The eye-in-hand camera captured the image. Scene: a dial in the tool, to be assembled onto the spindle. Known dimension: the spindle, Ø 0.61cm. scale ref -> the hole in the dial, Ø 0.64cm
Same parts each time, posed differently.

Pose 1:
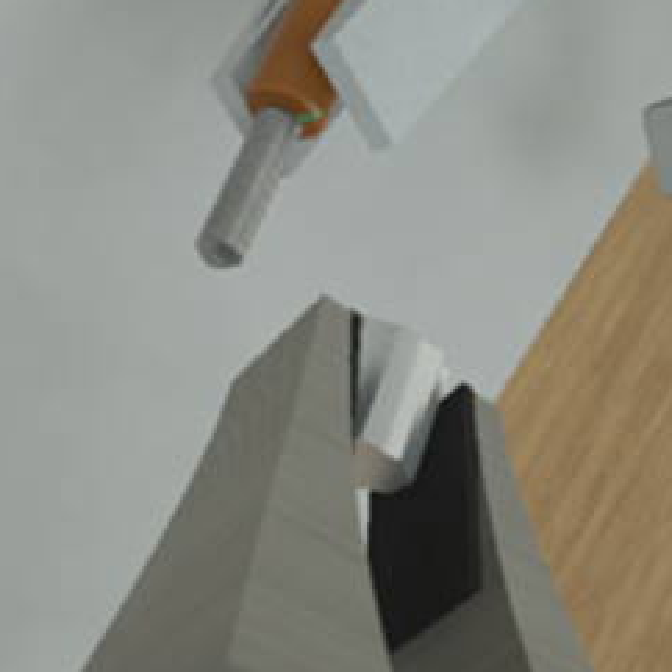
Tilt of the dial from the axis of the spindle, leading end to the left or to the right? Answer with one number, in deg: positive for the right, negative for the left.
0
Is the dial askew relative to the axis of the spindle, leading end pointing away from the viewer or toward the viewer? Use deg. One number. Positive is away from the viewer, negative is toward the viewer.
1
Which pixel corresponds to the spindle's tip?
x=214, y=261
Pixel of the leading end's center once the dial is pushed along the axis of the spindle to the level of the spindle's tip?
x=393, y=332

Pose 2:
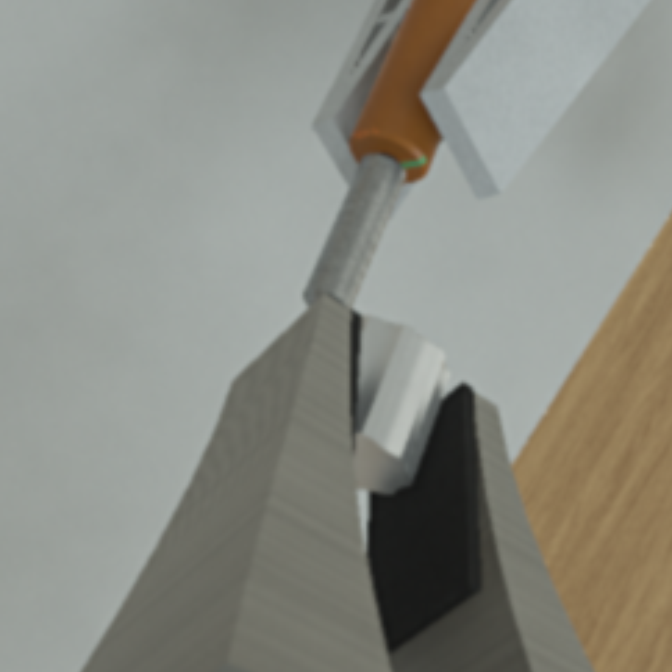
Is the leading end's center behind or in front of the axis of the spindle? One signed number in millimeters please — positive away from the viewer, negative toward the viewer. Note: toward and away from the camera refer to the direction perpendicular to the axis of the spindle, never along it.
1.2
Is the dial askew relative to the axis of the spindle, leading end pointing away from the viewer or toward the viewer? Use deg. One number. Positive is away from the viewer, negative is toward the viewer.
5
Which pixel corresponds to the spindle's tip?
x=321, y=313
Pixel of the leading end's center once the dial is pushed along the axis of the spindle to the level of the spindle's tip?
x=391, y=346

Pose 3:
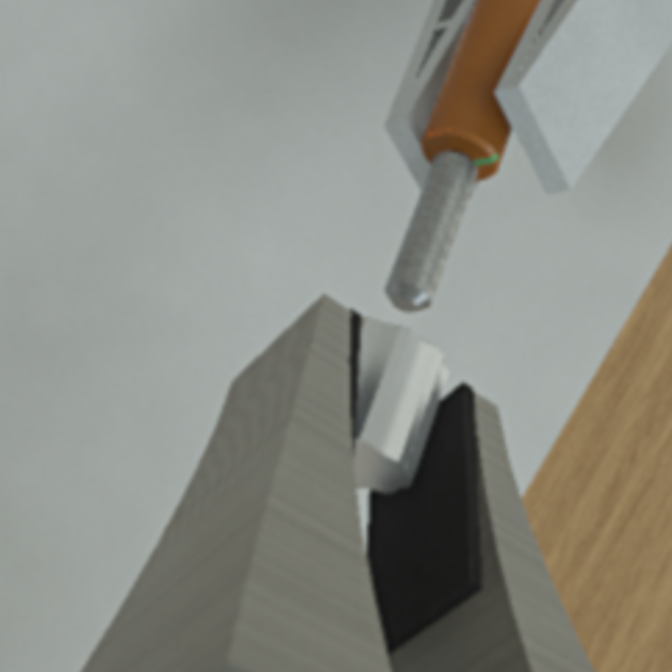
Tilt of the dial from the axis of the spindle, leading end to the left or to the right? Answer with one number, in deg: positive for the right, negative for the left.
0
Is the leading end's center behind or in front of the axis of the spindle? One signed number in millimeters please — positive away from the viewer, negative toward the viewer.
0.0
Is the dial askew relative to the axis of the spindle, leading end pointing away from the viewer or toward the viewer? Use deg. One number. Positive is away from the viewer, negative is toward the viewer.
0
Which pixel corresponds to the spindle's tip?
x=404, y=305
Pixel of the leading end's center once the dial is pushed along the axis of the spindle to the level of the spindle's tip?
x=404, y=305

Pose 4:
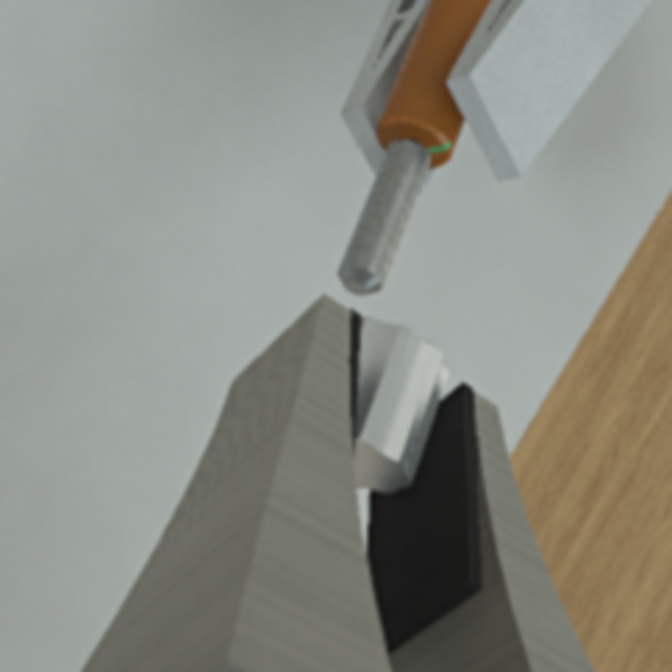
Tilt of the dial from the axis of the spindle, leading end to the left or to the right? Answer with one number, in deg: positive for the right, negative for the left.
0
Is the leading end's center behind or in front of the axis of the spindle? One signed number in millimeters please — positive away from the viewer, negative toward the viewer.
-3.8
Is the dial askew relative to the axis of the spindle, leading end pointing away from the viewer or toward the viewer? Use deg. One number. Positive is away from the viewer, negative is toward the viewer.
0
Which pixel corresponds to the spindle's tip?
x=356, y=288
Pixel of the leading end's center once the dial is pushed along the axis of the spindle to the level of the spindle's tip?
x=408, y=293

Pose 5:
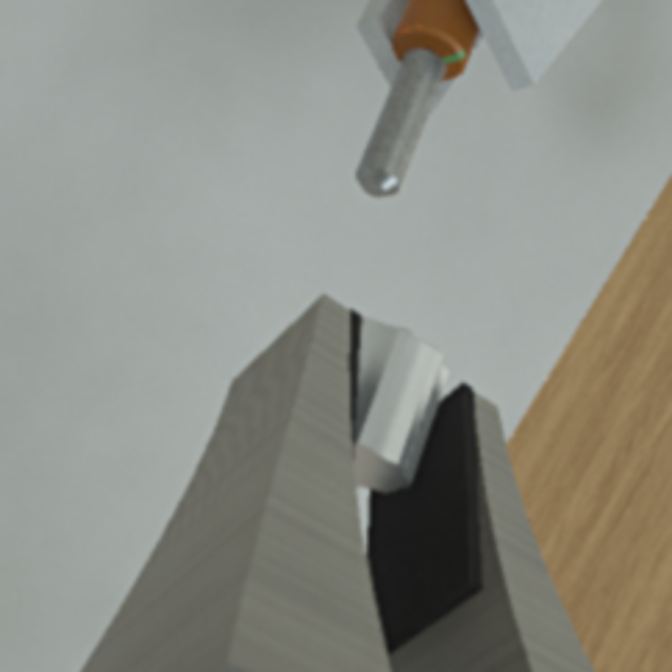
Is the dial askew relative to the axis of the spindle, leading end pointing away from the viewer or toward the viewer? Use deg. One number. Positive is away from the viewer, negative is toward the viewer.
-2
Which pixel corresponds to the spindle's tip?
x=373, y=189
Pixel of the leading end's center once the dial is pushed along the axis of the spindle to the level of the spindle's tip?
x=439, y=209
